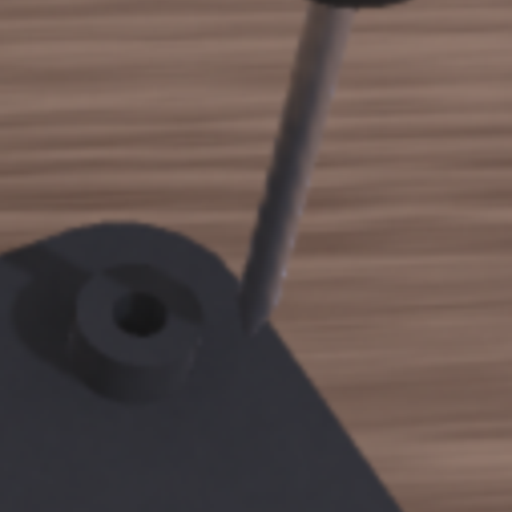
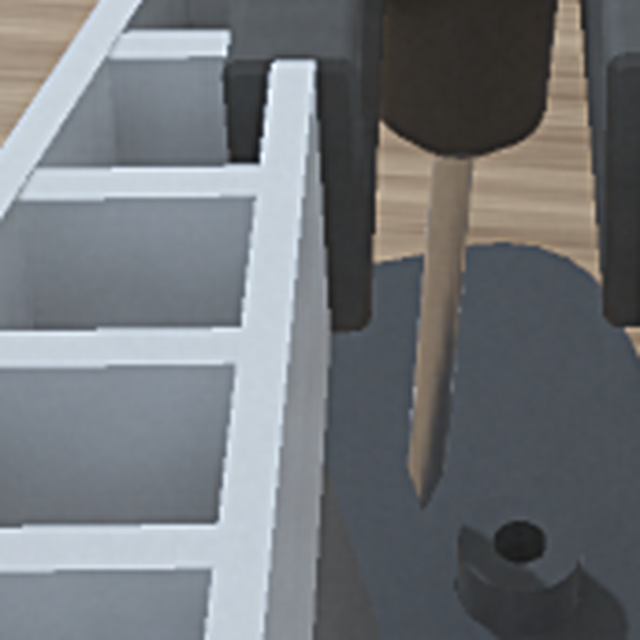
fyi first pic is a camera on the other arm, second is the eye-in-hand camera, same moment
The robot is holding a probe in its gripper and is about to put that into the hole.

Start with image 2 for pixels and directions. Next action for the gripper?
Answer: Tilt the probe's back end 3° to the left, pivoting on its lower end. Shift the probe 7.0 mm to the right and 2.8 mm nearer to the camera. Then push it straight in.
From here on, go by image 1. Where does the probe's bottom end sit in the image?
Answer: (247, 337)
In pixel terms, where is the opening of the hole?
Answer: (139, 314)
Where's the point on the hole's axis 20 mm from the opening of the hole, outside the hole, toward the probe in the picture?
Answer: (193, 112)
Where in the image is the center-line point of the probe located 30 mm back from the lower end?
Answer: (328, 21)
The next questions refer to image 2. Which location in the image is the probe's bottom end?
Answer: (423, 506)
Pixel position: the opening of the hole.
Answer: (520, 542)
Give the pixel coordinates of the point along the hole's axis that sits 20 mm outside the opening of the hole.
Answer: (529, 329)
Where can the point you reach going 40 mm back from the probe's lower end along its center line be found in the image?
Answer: (462, 58)
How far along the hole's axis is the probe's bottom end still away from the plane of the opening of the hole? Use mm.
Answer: 0.2 mm
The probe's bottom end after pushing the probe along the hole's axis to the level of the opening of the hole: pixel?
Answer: (423, 508)
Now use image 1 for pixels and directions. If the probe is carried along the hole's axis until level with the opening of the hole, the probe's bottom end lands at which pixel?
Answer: (247, 338)
